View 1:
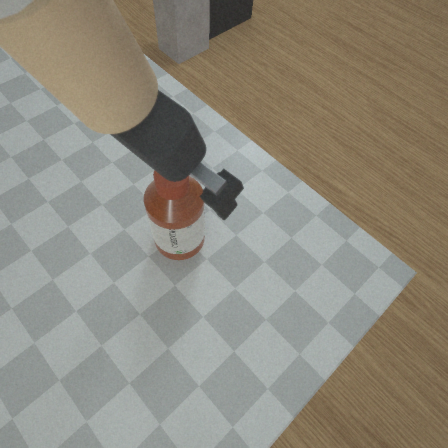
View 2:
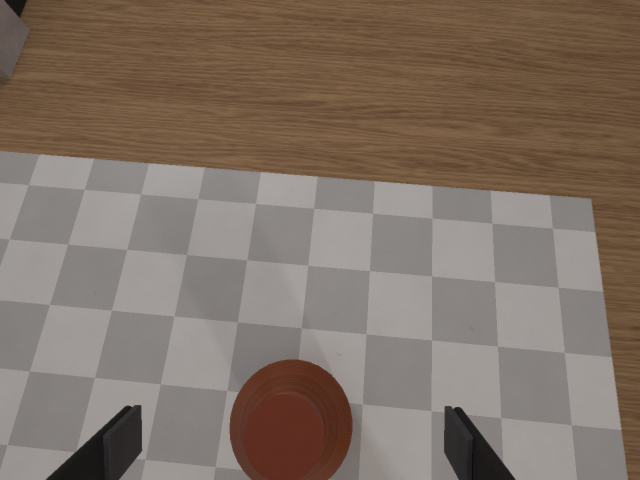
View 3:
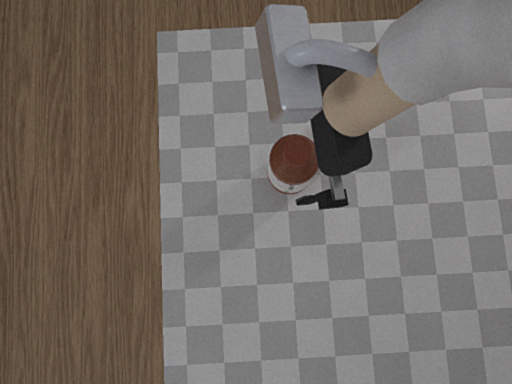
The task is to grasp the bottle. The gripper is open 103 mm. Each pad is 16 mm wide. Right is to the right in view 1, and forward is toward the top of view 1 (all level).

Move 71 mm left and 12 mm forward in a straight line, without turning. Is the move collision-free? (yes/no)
yes
